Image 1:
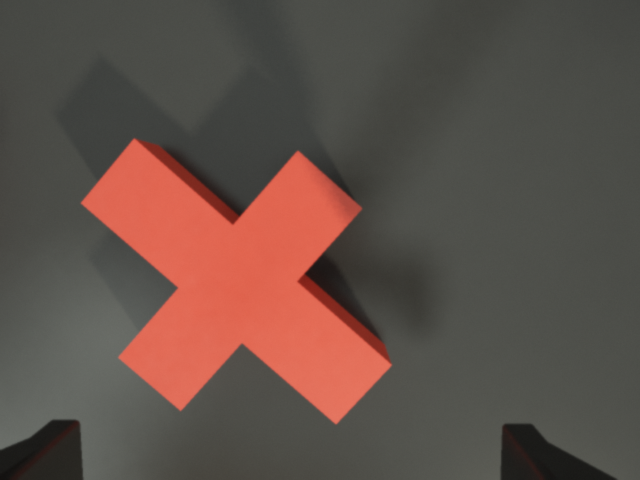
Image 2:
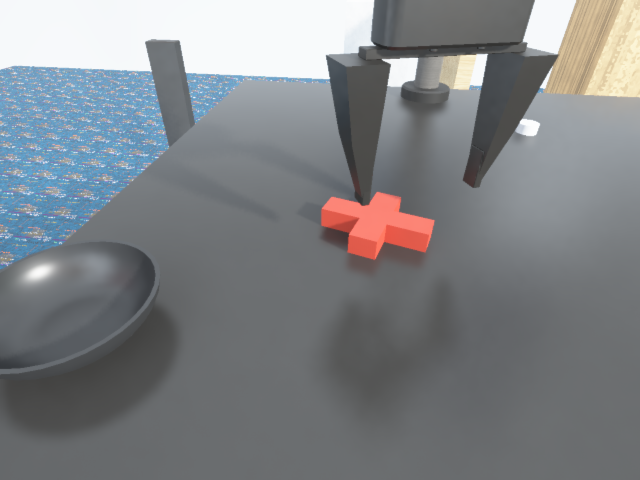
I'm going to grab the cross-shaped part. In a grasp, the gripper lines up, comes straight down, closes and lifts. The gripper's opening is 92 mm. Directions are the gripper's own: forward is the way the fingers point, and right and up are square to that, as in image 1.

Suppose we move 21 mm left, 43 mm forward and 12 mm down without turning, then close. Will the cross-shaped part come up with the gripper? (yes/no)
no

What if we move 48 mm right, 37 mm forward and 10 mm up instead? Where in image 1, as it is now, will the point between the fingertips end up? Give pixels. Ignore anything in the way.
(462, 352)
